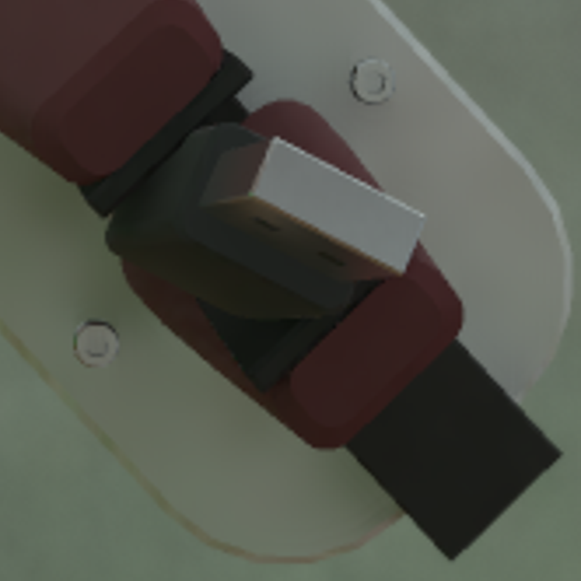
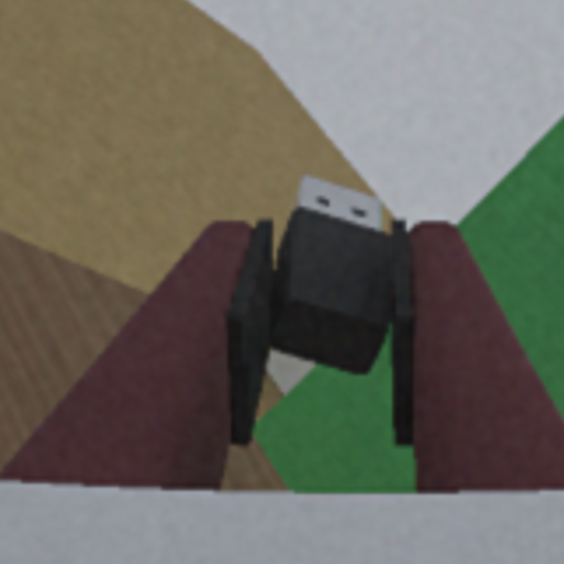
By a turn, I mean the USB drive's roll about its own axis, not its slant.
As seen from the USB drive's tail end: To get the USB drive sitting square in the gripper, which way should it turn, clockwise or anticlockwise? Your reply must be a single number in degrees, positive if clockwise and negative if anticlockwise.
-20
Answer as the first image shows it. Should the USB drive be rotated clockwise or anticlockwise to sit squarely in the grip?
clockwise
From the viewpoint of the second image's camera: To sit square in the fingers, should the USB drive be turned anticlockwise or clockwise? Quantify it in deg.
20 degrees anticlockwise
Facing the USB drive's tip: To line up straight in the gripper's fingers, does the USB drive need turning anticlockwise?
no
